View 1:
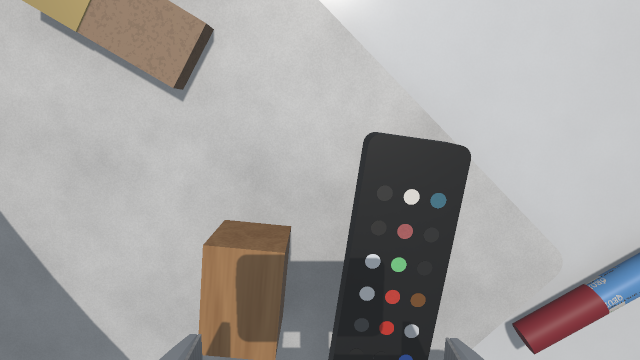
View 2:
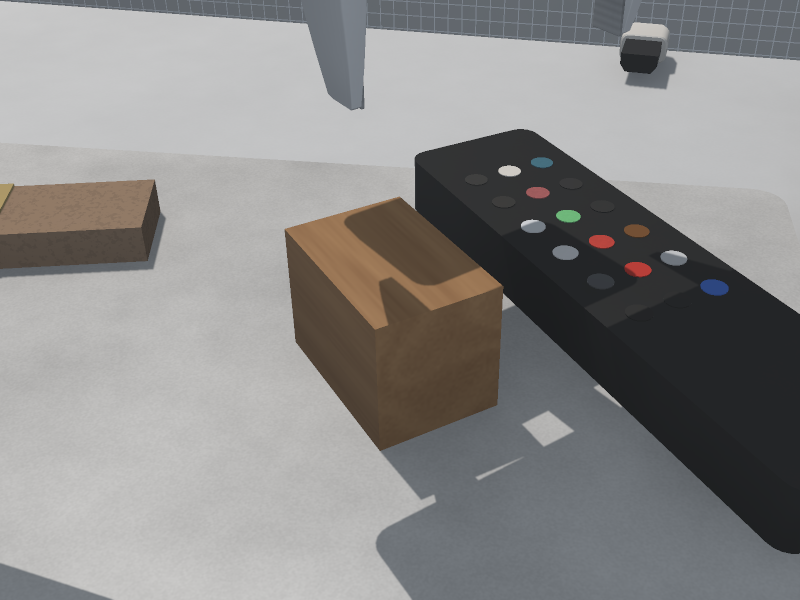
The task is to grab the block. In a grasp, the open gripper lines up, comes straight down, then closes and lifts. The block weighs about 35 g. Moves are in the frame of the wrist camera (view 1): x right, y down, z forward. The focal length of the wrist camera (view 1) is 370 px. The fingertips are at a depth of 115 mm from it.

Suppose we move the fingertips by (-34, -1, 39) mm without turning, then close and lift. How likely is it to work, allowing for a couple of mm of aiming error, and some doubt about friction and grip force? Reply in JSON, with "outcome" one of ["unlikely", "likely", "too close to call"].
{"outcome": "too close to call"}
